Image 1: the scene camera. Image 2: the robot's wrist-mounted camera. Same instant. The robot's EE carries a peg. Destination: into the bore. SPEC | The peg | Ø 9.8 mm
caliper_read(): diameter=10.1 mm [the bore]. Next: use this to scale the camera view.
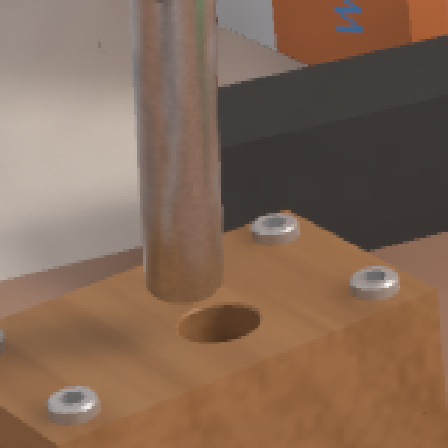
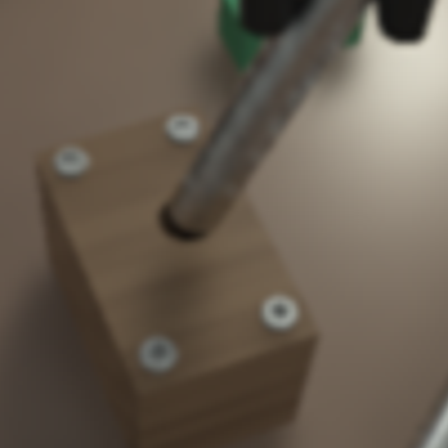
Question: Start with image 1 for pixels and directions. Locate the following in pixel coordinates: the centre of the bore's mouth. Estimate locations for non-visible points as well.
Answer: (219, 322)

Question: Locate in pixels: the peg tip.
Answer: (183, 276)

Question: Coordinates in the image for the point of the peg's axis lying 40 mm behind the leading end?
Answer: (173, 22)

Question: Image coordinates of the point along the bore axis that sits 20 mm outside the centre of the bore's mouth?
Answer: (202, 174)

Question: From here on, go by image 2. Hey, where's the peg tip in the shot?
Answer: (195, 210)

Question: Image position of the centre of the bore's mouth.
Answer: (186, 217)

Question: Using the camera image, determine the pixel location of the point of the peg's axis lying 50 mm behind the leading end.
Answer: (321, 15)

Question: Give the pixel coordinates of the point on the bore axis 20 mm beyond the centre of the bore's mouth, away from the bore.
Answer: (190, 148)

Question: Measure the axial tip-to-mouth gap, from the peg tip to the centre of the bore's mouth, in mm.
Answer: 7.7 mm

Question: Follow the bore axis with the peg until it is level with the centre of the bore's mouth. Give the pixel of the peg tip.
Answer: (194, 235)

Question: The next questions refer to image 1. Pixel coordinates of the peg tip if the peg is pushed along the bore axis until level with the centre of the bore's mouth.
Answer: (190, 332)

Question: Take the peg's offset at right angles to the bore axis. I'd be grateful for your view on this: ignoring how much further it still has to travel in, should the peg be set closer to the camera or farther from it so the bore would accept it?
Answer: farther

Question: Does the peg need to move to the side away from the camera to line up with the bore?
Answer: Yes

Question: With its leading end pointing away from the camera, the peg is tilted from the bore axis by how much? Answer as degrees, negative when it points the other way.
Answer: 18

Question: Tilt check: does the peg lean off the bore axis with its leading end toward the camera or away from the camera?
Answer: away

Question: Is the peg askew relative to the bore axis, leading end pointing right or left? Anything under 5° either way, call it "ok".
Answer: ok

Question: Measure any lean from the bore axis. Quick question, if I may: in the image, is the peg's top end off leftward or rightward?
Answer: It is off 3° rightward.

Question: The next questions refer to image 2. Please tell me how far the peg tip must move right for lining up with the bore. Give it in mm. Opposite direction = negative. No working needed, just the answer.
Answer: -1.5

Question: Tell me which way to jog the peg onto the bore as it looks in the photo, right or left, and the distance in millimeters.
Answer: Left, 1.5 millimeters
